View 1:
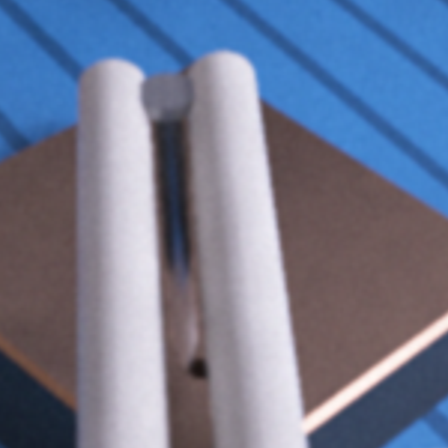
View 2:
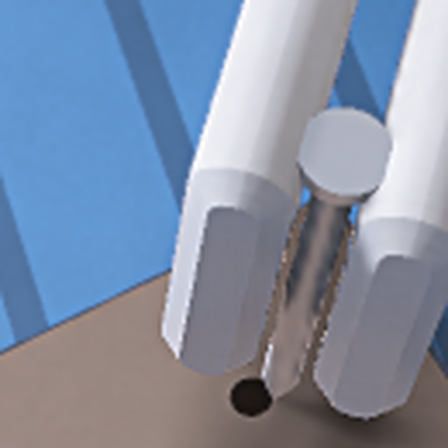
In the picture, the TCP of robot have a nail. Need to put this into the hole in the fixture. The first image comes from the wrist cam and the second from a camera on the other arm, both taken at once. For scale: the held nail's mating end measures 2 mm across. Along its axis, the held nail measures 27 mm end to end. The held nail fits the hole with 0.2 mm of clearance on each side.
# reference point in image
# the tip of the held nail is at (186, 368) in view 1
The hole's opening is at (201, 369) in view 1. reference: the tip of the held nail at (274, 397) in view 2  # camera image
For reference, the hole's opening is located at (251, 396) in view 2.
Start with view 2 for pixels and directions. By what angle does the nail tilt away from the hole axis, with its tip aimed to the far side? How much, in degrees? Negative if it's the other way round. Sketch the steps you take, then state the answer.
Tip at (274, 397)
20 mm back along its center line: (324, 226)
If it were straight, that would be at (260, 210)
The difference has a component of 18.1 px to the near side
At about 18.31 px/mm, that's 18.1 / 18.31 = 1.0 mm
Its rear end leans asin(1.0 / 20) = 3° that way, so its tip points to the far side
=> 3

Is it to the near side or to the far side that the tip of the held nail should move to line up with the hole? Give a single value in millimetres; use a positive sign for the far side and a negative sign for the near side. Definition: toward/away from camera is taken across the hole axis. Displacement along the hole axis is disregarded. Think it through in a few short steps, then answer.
View 2: tip at (274, 397), hole at (251, 396)
View 1: tip at (186, 368), hole at (201, 369)
Let g be the gap along the axis, d the offset away from view 2's camera, and s the offset to the right in view 2
s ≈ 1.2 mm
In view 2 it looks -0.1 mm out along the axis: 0.44 g + 0.9 d - 0.01 s = -0.1
In view 1 it looks -0.1 mm out along the axis: 0.72 g - 0.61 d - 0.33 s = -0.1
Solving: g = 0.2 mm, d = -0.2 mm
=> 0.2

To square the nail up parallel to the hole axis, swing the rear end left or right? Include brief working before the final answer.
Tip at (274, 397)
20 mm back along its center line: (324, 226)
If it were straight, that would be at (260, 210)
The difference has a component of 61.5 px right
At about 21.2 px/mm, that's 61.5 / 21.2 = 2.9 mm
Its rear end leans asin(2.9 / 20) = 8° that way, so its tip points left
=> Left

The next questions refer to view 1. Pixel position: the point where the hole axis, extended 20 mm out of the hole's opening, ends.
(230, 171)

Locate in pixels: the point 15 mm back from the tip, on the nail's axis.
(175, 223)

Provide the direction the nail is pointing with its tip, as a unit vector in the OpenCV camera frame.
[0.05, 0.83, 0.56]

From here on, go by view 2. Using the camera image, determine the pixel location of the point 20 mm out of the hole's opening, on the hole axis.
(234, 210)

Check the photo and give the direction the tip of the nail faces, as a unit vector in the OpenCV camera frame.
[-0.15, 0.44, 0.88]

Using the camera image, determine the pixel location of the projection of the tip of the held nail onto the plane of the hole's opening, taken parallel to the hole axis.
(274, 398)

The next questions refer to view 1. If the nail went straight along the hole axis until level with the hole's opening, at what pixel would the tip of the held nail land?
(185, 370)

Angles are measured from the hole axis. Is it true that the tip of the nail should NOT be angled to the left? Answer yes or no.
no

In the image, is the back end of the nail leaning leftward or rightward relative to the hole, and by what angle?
Leftward, 9°
